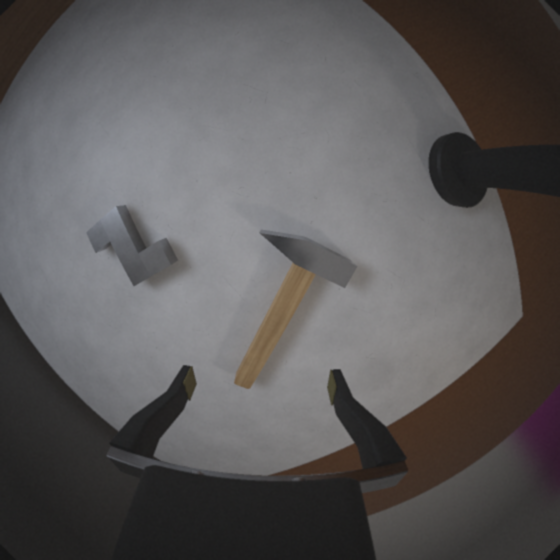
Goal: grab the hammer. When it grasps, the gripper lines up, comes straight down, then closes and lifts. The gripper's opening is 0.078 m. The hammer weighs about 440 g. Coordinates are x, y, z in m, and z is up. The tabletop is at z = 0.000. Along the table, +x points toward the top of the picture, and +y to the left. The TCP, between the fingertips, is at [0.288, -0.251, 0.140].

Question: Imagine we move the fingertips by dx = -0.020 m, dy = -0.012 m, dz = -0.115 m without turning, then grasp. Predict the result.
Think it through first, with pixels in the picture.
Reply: Open fingertips: [242, 316] and [317, 317]
Their height above the table: 0.025 m
Way in: clear.
Between the pads: nothing. They close 0.006 m short of it.
Answer: The fingers miss it, and close on air.
